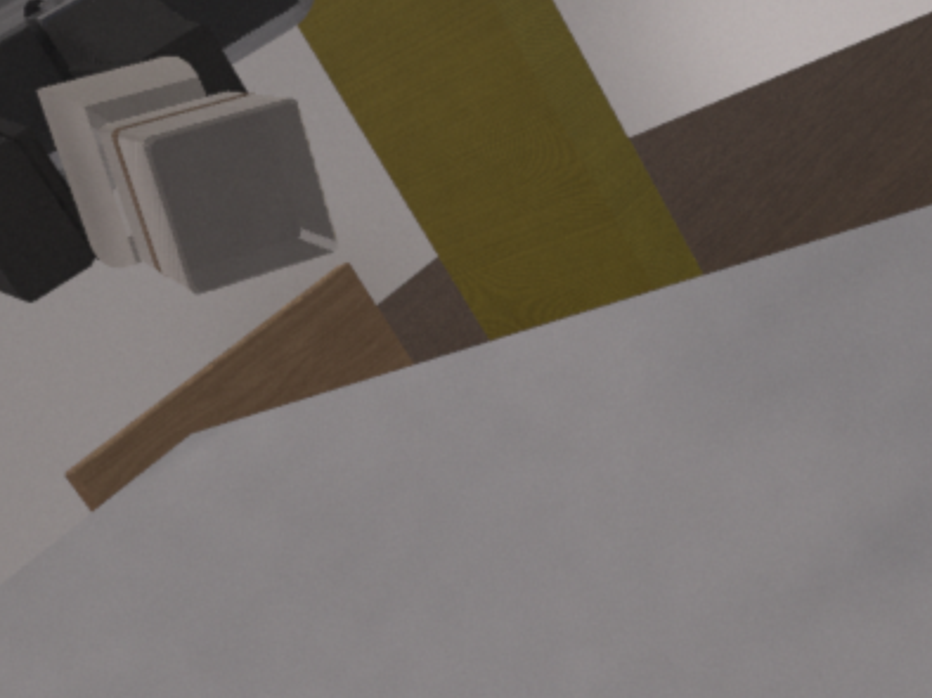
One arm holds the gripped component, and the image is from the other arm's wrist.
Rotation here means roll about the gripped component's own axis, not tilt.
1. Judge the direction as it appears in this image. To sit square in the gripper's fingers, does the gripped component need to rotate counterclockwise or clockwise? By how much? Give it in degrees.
15 degrees counterclockwise
